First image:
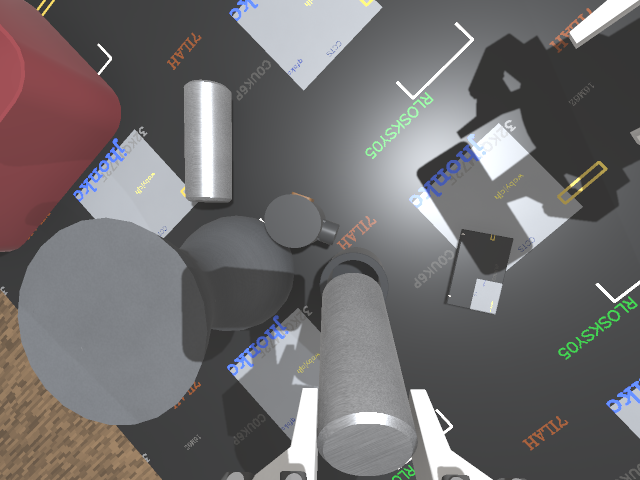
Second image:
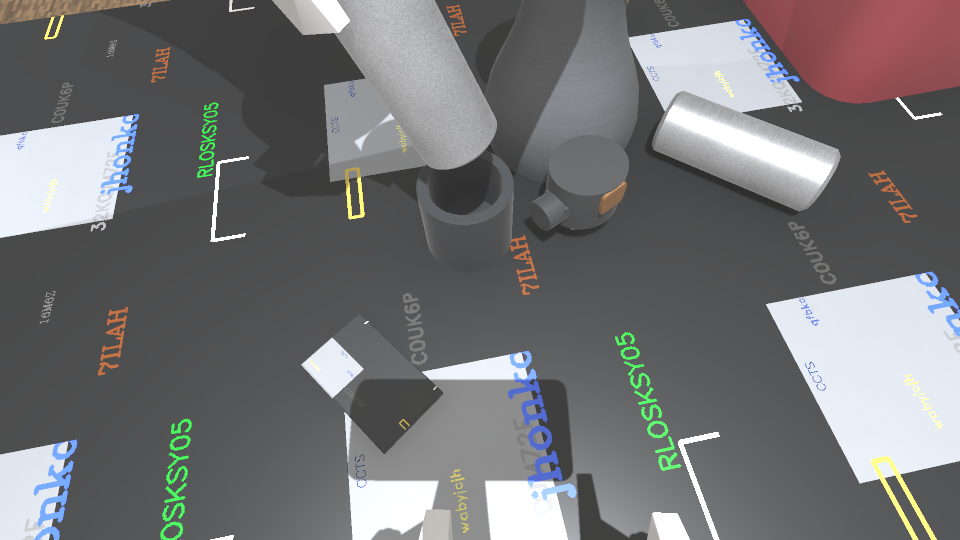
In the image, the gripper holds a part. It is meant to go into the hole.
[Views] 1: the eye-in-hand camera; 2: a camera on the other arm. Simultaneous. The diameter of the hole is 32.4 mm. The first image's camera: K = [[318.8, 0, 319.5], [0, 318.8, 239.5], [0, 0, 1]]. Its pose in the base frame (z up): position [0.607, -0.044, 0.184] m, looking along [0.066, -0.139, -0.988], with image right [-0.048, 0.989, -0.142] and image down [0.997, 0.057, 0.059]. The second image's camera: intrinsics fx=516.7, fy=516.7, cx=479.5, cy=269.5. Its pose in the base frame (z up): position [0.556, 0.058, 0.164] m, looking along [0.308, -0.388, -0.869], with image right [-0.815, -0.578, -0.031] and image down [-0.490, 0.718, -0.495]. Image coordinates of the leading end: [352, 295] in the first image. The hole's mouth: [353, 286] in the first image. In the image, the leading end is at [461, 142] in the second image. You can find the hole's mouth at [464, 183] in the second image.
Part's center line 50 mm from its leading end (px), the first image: [359, 374]
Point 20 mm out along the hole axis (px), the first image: [352, 294]
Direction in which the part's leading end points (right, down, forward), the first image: [0.03, -0.45, 0.89]
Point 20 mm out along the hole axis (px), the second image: [461, 151]
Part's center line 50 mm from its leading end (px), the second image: [390, 25]
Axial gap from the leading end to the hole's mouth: 25.0 mm
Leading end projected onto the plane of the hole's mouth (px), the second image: [465, 184]
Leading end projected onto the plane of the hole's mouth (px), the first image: [353, 286]
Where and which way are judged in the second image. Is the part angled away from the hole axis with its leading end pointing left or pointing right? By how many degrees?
Right, 22.3°
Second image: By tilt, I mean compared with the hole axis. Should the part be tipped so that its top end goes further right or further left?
right
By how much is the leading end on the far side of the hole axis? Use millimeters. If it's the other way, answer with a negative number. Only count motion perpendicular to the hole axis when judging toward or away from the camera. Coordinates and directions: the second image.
-0.3
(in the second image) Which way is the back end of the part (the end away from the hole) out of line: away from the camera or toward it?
Away from the camera
